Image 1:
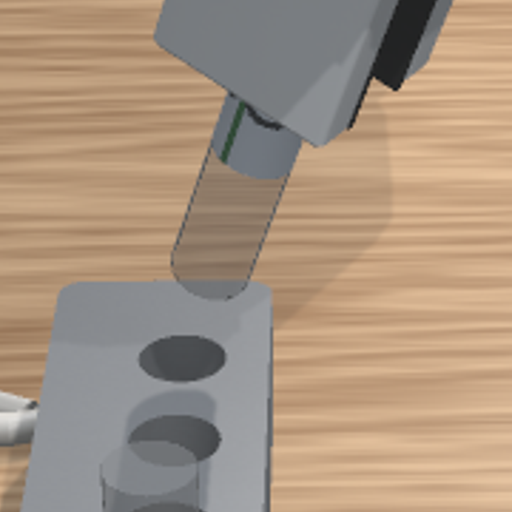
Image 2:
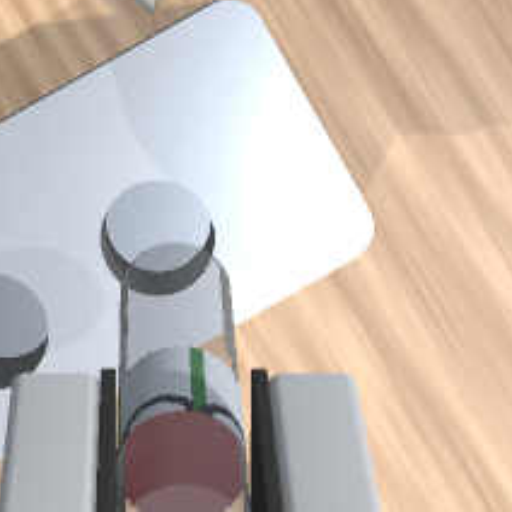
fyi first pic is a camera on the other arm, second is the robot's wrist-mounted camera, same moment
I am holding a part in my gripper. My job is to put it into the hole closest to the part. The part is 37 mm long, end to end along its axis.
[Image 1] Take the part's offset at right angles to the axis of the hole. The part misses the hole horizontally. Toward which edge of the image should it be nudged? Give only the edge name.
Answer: left

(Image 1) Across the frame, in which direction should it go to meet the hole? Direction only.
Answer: left

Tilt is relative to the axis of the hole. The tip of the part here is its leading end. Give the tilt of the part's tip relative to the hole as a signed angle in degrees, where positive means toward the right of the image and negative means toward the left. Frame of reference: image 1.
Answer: -17.2°

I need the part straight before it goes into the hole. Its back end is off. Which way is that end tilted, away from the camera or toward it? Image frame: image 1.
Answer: Toward the camera.
